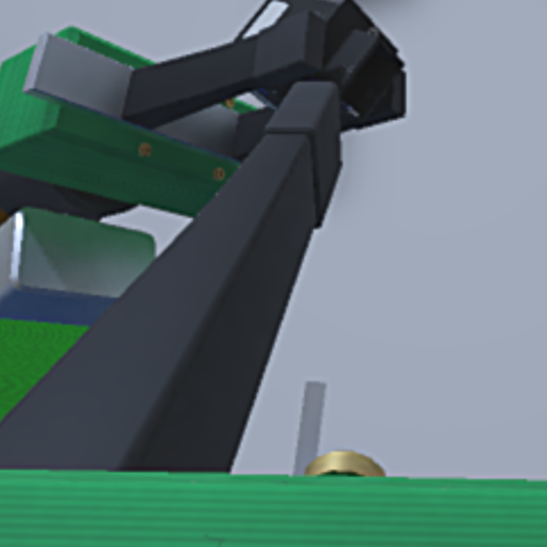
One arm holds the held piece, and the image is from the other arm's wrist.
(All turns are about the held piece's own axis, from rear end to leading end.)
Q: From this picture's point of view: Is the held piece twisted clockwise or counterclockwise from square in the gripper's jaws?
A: Clockwise
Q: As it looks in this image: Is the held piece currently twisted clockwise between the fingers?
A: Yes
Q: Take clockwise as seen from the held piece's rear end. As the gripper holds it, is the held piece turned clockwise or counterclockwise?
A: Counterclockwise
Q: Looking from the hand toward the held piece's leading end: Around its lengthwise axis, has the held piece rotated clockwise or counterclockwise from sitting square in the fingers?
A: Counterclockwise
